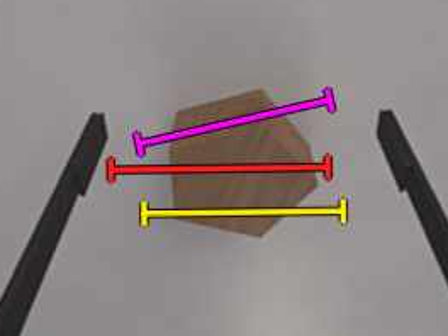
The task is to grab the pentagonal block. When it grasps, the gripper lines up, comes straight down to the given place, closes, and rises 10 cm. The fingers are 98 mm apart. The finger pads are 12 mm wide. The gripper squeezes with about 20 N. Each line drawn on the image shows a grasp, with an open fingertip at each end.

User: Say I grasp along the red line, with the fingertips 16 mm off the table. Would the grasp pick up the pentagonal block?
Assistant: Yes
